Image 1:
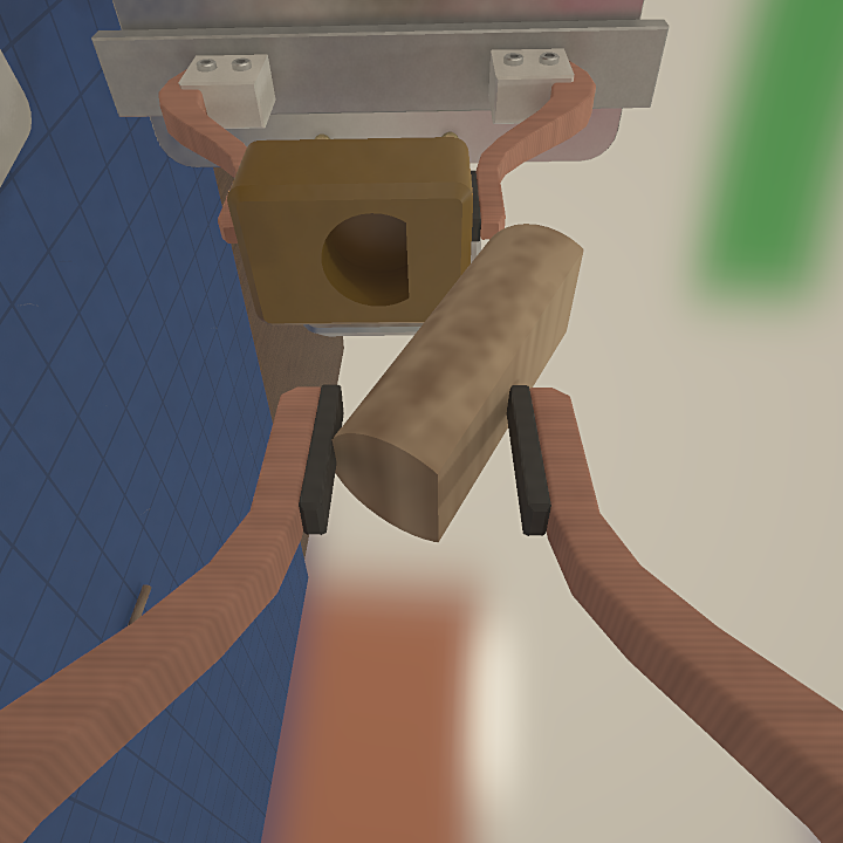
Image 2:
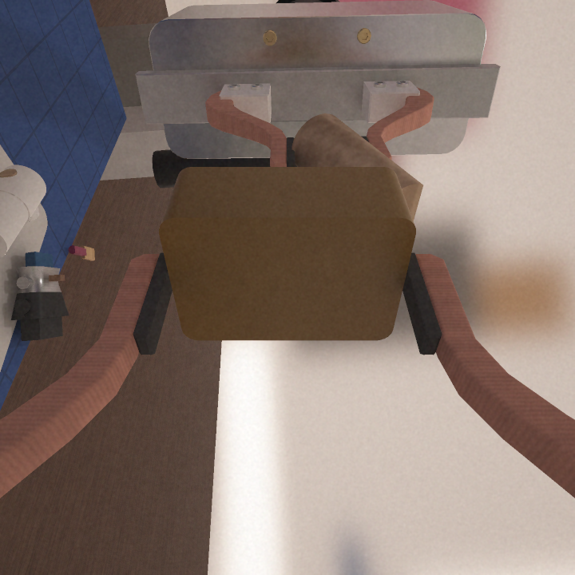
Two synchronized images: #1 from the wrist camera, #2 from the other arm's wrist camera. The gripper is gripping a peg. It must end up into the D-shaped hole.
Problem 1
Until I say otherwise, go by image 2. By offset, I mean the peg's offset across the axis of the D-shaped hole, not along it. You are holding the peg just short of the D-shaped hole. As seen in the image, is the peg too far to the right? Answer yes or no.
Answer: Yes

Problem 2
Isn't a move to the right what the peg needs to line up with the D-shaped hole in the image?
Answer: No

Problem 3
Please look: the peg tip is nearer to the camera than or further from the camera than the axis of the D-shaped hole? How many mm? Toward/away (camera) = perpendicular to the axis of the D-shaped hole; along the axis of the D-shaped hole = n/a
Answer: further, 15 mm

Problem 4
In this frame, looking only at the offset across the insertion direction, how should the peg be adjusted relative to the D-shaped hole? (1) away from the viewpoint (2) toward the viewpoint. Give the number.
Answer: 2

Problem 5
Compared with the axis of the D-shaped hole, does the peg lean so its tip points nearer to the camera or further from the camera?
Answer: further

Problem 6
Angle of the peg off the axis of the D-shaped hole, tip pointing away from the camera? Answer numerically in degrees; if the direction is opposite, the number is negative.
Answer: 14

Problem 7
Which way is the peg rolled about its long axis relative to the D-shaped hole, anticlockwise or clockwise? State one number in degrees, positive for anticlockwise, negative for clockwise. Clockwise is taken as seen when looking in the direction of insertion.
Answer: -1

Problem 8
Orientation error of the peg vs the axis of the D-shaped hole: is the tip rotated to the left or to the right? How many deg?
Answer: right, 27°

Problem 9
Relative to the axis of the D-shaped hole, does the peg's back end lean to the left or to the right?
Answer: left

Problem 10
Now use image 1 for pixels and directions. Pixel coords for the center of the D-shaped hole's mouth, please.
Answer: (375, 262)

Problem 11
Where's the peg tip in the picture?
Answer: (539, 281)

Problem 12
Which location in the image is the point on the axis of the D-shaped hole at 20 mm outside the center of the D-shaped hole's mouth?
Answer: (368, 348)

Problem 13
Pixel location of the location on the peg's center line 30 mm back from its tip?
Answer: (421, 454)

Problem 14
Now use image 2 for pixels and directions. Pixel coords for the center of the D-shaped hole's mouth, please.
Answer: (305, 229)

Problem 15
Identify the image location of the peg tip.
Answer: (400, 215)

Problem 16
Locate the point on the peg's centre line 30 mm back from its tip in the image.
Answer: (327, 152)

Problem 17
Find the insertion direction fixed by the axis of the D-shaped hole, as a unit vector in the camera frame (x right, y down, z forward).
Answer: [0.00, 0.68, -0.73]

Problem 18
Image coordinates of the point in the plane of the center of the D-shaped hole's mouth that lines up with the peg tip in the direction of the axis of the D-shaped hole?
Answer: (417, 267)

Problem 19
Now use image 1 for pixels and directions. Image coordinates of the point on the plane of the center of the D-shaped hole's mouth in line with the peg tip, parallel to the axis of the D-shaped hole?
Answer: (525, 207)
